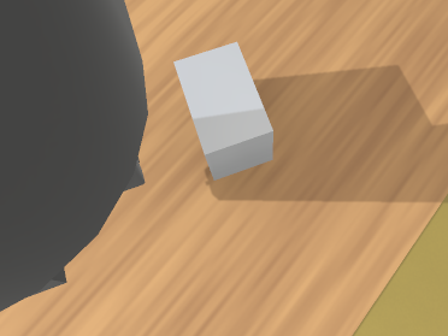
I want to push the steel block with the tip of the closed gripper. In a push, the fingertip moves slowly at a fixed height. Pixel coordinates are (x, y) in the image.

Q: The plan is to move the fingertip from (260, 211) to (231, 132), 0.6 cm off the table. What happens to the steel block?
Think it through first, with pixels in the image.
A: In the image, it goes mostly up.
The center of mass is at (225, 113). Projected to the push's height, it's at (227, 122).
The push's line passes through the center of mass.
Pushing up, through the center of mass, slides it with almost no turn.
Answer: It slides along with almost no turn.
